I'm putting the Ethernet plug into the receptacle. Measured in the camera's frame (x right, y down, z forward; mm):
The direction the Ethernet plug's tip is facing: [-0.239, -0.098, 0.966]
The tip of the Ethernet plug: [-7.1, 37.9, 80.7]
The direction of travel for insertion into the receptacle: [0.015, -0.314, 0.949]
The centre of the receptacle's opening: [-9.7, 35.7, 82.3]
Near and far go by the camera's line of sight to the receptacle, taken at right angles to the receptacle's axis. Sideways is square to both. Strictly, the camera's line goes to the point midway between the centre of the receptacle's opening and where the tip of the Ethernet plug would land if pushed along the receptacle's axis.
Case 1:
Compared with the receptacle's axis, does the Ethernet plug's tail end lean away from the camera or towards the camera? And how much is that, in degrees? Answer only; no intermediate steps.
15 degrees towards

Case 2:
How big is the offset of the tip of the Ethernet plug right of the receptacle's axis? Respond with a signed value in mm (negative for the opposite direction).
+2.8

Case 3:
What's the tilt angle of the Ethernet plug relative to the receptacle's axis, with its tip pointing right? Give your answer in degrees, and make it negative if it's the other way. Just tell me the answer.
-13

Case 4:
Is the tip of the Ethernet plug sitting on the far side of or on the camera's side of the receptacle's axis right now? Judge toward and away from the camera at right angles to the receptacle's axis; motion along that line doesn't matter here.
Far side
